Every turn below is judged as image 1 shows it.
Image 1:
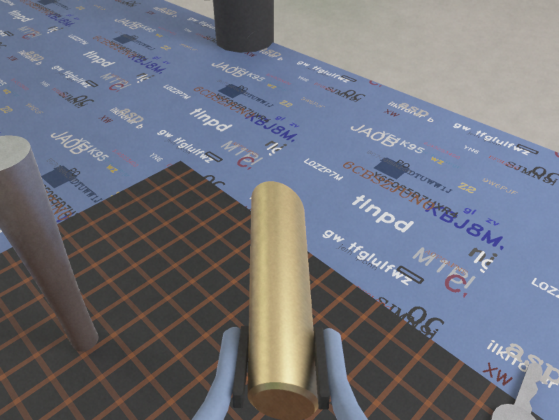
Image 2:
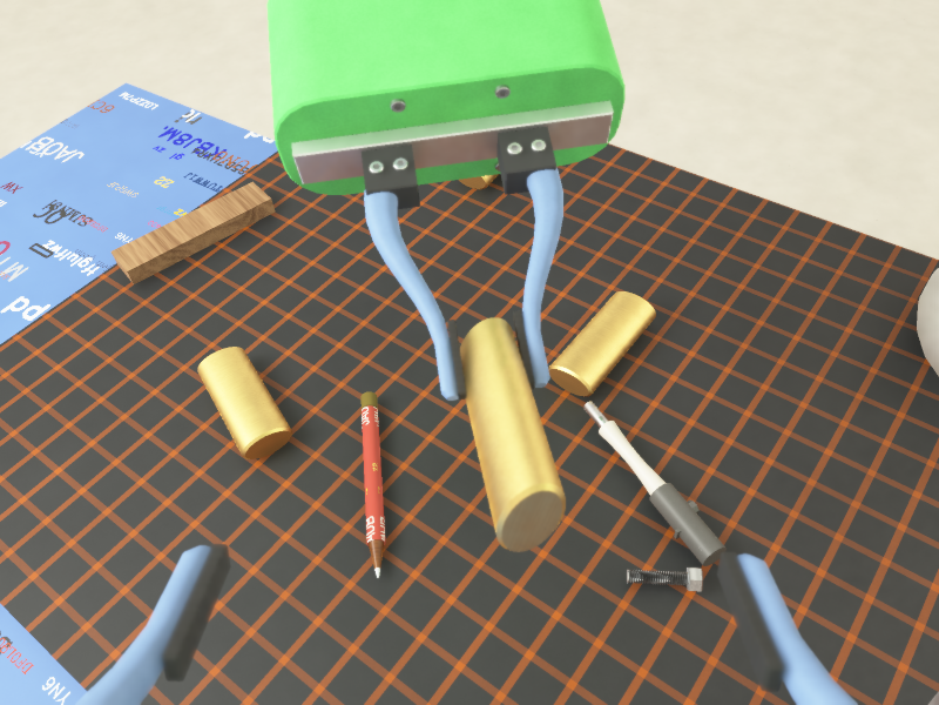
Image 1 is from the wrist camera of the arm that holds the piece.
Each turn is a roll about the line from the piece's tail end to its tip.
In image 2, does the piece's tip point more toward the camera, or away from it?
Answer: Toward
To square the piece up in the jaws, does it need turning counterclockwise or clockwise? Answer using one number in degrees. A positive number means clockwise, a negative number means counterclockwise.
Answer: +20
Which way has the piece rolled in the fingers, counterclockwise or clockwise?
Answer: Counterclockwise
